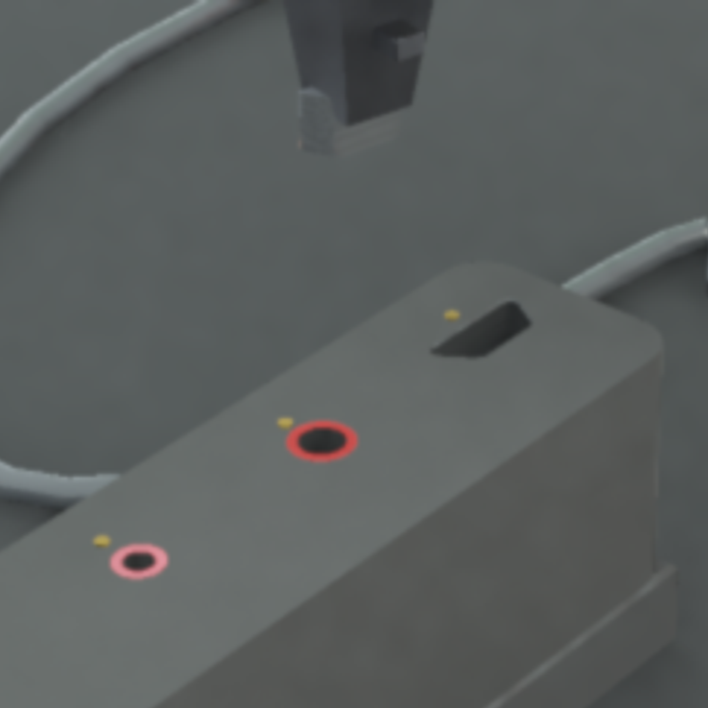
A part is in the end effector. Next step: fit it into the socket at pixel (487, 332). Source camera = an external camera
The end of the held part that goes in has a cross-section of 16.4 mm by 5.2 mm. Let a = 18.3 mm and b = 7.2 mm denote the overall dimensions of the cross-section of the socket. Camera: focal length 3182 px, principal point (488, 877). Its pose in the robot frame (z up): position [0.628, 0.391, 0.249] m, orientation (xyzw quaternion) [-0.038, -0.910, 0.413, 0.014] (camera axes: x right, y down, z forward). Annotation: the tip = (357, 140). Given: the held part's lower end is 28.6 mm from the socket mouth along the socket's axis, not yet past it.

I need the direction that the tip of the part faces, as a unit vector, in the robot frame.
[0.03, 0.01, -1.00]

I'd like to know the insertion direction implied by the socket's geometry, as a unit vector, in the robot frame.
[0.00, 0.00, -1.00]

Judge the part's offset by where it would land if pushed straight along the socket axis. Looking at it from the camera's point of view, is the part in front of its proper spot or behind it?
behind

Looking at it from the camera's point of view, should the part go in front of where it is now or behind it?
front

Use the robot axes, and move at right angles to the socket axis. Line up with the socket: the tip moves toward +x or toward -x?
-x

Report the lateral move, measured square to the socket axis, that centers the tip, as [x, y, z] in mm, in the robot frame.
[-17.4, 4.7, 0.0]

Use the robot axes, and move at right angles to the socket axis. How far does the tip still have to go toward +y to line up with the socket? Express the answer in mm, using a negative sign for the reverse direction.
5

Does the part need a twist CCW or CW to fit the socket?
It needs a 13° twist CCW.

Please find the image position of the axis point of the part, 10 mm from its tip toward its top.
(357, 73)

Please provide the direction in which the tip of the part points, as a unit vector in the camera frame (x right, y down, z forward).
[-0.02, 0.76, 0.65]

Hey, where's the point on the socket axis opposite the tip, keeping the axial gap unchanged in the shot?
(486, 151)

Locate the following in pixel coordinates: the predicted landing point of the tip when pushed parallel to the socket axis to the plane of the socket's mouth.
(364, 320)
